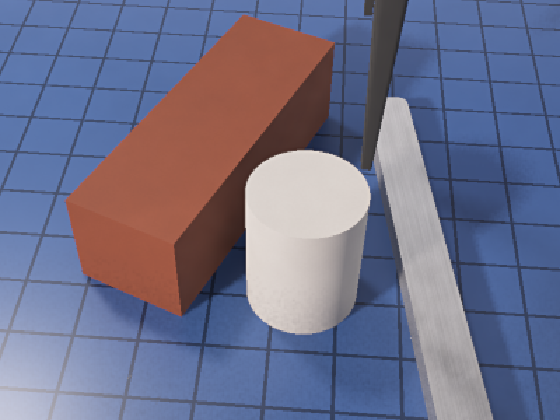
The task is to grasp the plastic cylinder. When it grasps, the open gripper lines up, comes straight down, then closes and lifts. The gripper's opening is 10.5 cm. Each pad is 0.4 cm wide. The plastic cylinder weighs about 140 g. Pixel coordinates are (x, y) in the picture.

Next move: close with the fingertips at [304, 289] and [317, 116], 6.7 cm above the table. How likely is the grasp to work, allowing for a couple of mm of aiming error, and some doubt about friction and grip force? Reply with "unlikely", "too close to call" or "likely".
too close to call
